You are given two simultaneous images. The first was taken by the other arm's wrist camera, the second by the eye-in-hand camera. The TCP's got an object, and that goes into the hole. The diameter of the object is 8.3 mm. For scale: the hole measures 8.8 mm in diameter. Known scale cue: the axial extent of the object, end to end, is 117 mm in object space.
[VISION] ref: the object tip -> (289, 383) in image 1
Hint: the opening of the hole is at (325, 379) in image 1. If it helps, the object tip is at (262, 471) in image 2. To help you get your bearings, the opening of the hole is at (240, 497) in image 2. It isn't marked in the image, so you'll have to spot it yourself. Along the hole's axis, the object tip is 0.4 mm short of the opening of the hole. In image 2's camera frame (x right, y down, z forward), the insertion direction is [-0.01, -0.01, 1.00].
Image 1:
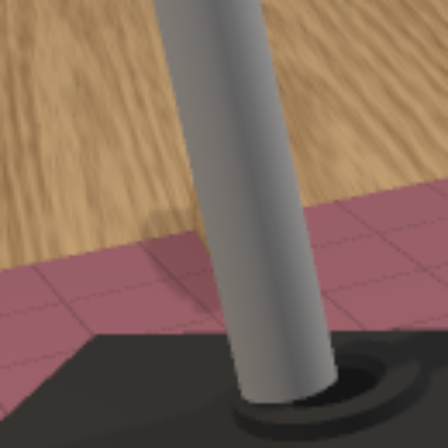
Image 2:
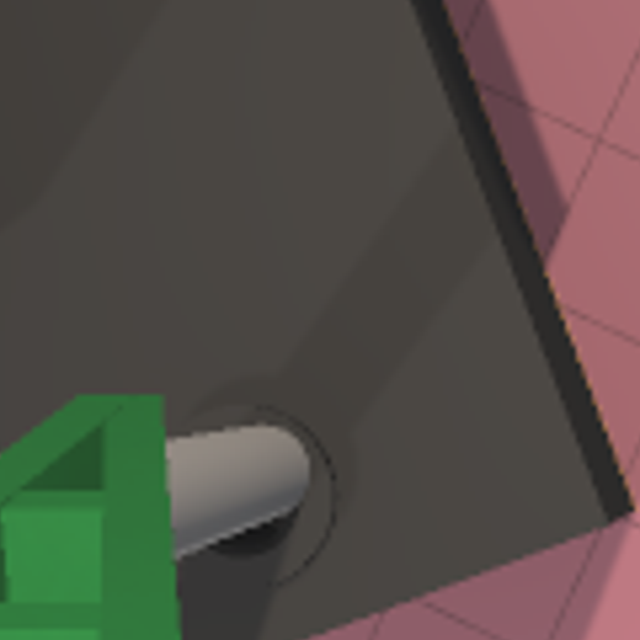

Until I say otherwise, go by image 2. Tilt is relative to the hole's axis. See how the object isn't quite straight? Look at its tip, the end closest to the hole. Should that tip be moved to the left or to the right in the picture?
Right

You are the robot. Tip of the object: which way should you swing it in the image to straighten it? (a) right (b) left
a

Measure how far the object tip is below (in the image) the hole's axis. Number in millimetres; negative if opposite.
-2

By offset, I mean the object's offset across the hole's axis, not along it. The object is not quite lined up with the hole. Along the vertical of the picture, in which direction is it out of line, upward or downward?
Upward

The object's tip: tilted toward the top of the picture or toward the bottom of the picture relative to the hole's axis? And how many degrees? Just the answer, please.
1.4° up

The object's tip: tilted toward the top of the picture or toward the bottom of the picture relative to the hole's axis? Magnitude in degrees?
1.4° up
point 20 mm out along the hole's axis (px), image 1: (283, 161)
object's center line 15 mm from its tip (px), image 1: (253, 218)
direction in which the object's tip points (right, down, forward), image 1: [0.14, 0.93, 0.33]
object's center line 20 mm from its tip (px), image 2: (223, 482)
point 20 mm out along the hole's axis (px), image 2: (187, 505)
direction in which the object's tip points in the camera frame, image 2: [-0.06, -0.03, 1.00]
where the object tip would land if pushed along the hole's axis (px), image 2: (263, 471)
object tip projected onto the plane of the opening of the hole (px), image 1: (290, 387)
